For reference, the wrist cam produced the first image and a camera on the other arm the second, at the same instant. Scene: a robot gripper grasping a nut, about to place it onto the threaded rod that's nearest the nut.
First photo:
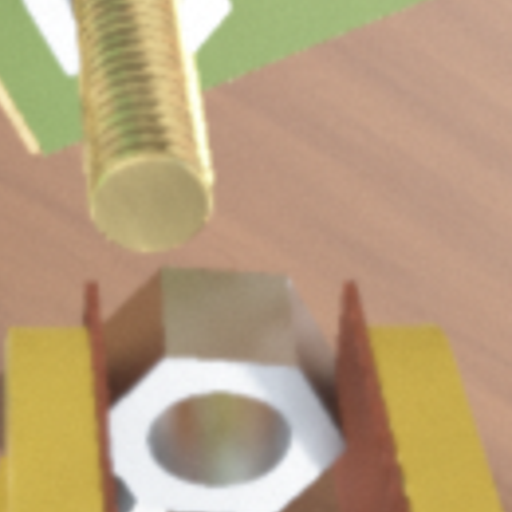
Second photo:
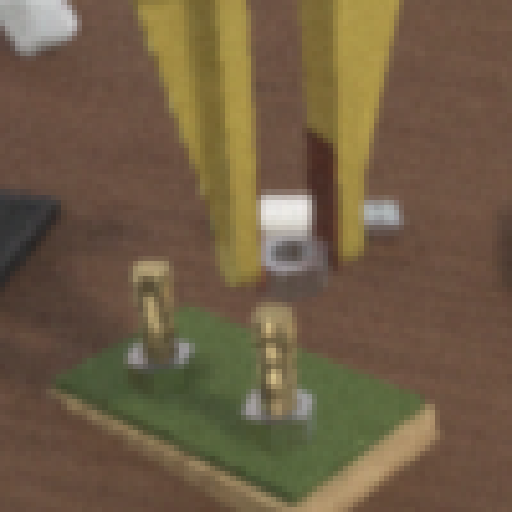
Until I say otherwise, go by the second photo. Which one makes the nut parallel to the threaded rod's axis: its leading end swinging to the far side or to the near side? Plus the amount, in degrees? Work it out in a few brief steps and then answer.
If it were straight, the nut would be seen about 63° from end-on
It's seen about 57° from end-on
Its tail end leans 63 - 57 = 6° to the near side, so its leading end points to the far side
Final answer: near side, 6 deg
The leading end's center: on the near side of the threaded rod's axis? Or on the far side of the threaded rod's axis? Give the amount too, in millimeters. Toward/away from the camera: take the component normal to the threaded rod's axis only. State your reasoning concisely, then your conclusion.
The second photo: leading end at (292, 282), threaded rod at (272, 313)
The first photo: leading end at (211, 341), threaded rod at (151, 206)
Let g be the gap along the axis, d the offset away from the second photo's camera, and s the offset to the right in the second photo
s ≈ 4.2 mm
In the second photo it looks 5.5 mm out along the axis: 0.88 g + 0.48 d = 5.5
In the first photo it looks 8.0 mm out along the axis: 0.67 g - 0.66 d + 0.34 s = 8.0
Solving: g = 7.5 mm, d = -2.3 mm
Final answer: near side, 2.3 mm
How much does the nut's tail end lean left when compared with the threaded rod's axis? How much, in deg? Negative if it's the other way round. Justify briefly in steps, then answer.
Leading end at (292, 282)
10 mm back along its center line: (289, 237)
If it were straight, that would be at (289, 234)
The difference has a component of 0.4 px left
At about 5.4 px/mm, that's 0.4 / 5.4 = 0.1 mm
Its tail end leans asin(0.1 / 10) = 1° that way, so its leading end points right
Final answer: +1
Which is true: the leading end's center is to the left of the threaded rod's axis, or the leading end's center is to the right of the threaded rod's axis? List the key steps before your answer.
Leading end at (292, 282), threaded rod at (272, 313)
Gap along the axis ≈ 7.5 mm
Pushed straight on, it lands at (294, 317)
Its miss has a component of 21.8 px right
Scale that way ≈ 5.21 px/mm
Offset = 21.8 / 5.21 = 4.2 mm
Final answer: right
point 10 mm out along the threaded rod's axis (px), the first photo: (166, 326)
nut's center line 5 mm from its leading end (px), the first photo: (217, 413)
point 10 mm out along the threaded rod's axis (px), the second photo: (269, 266)
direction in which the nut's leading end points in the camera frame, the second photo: [0.05, 0.87, 0.50]
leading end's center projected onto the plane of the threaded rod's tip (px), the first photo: (198, 251)
